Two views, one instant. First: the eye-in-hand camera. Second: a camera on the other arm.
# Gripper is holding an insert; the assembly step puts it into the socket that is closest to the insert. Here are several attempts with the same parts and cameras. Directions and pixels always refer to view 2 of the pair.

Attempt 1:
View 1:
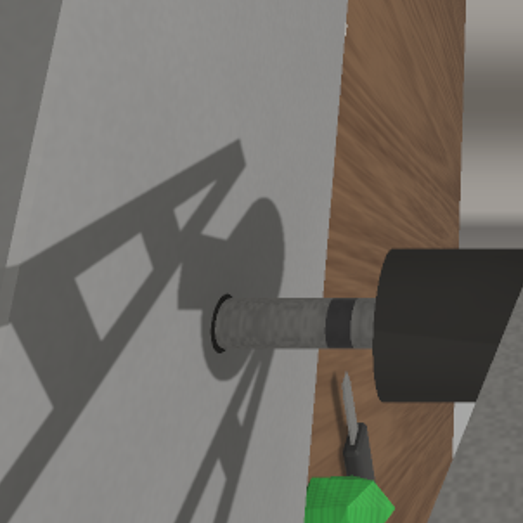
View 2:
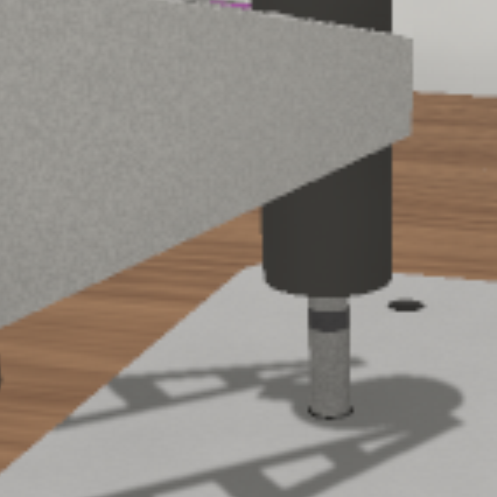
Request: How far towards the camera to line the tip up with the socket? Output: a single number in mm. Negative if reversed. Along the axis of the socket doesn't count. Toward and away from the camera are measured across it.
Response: 0.0

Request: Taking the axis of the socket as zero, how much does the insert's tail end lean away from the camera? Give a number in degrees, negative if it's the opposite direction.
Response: 0

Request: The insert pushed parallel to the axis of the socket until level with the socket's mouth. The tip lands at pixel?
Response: (330, 410)

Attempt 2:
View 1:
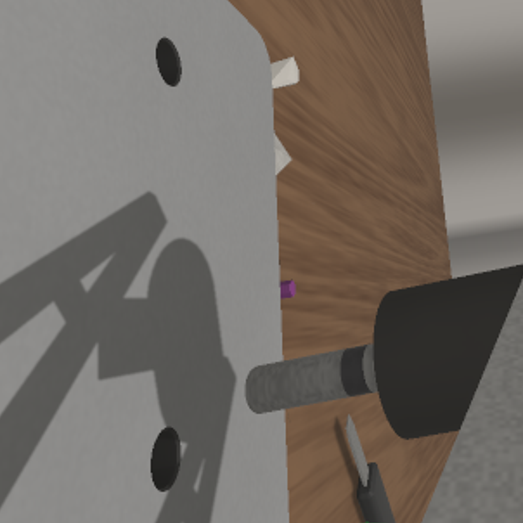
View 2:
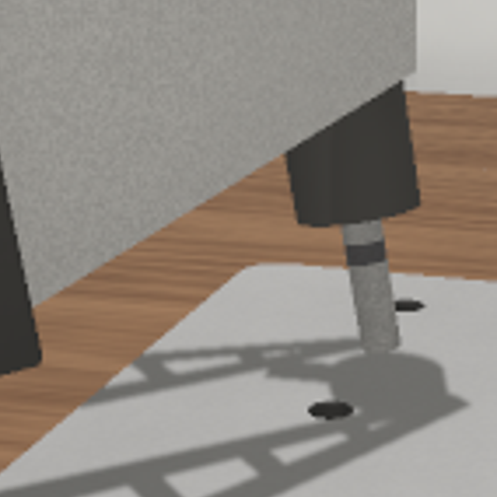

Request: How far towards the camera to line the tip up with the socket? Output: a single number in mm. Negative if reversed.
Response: 3.0

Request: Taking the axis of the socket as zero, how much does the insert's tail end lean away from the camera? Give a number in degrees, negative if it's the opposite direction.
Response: 5

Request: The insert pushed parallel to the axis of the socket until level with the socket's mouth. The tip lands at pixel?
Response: (381, 399)
